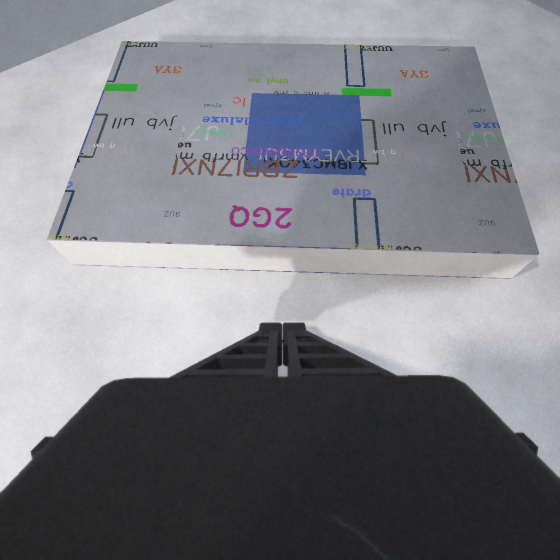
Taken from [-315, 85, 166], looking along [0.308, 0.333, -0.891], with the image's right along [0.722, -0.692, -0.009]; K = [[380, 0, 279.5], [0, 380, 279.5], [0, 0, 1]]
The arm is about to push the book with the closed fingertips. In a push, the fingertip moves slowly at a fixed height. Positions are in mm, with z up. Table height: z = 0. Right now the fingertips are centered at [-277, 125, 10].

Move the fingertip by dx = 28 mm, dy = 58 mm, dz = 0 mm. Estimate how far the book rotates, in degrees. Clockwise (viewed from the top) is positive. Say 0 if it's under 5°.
8
